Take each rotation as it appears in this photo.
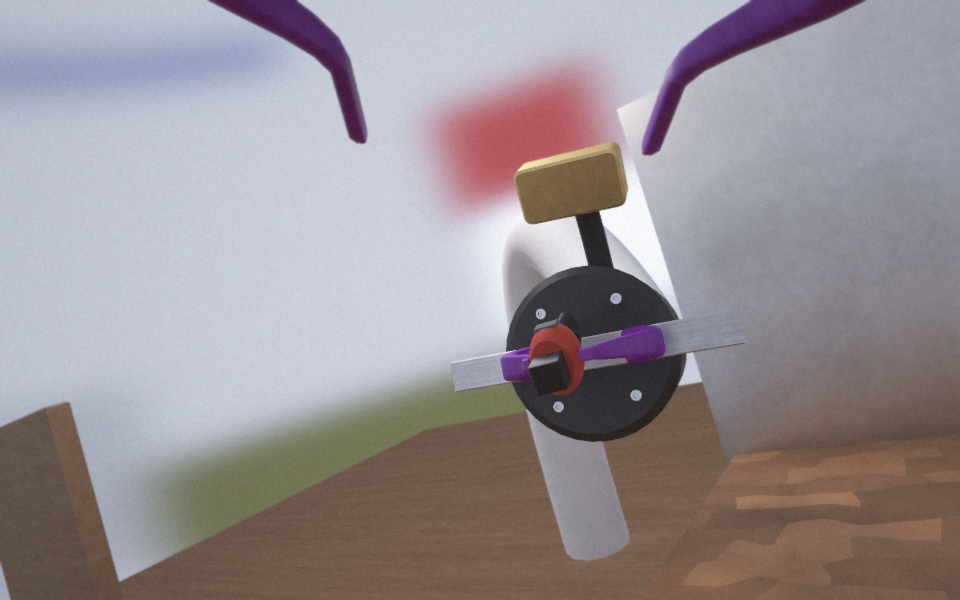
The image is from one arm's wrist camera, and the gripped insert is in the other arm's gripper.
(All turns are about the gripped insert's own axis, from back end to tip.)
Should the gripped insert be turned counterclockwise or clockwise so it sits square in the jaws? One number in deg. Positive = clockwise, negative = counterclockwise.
4.4
